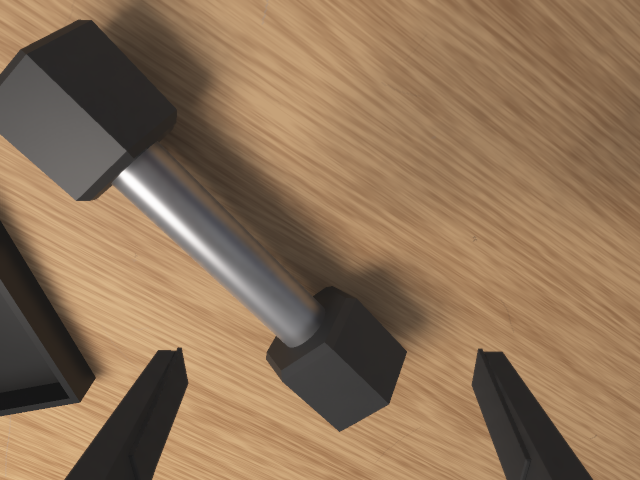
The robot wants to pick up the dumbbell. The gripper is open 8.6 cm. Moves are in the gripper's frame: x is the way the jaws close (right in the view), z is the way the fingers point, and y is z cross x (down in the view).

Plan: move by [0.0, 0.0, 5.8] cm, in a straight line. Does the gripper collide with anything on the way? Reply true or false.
true
